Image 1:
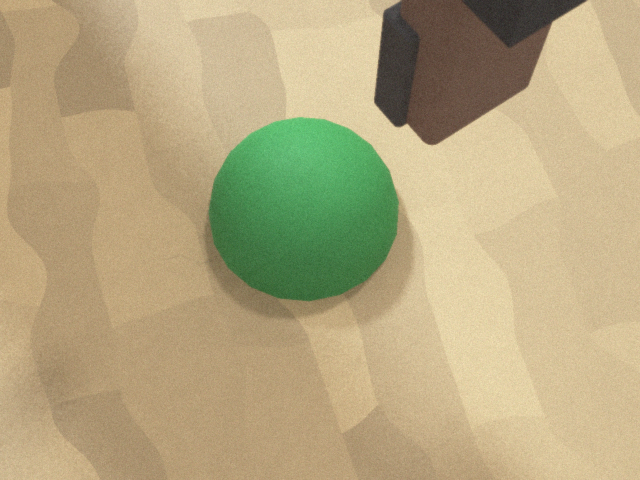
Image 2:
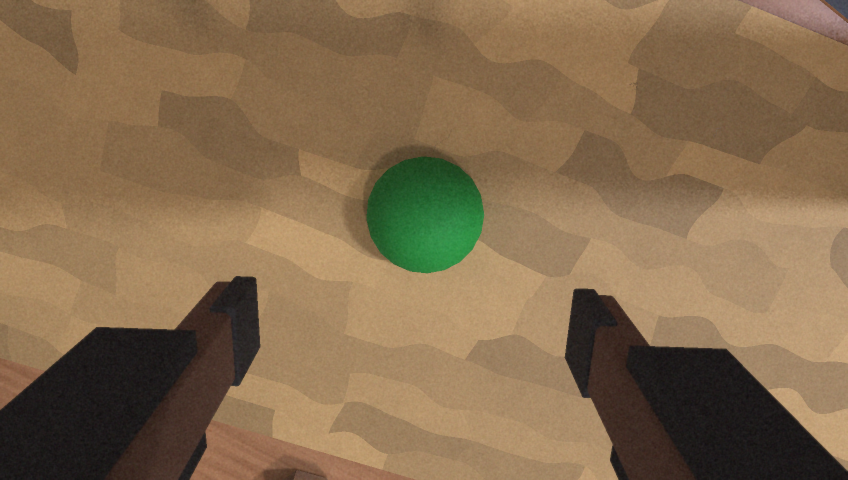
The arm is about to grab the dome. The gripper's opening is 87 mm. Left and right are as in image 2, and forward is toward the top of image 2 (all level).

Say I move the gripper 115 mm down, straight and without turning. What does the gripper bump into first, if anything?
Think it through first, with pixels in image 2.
Path of the gripper's tip: (414, 318) to (418, 208)
Height above the table: 132 mm to 17 mm
Nothing is in the way.
Answer: Nothing

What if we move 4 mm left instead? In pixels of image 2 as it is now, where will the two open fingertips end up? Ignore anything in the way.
(245, 313) and (554, 324)

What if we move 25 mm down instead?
(279, 279) and (550, 289)

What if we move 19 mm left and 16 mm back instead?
(196, 362) and (497, 372)

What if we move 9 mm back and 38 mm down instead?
(290, 288) and (540, 297)
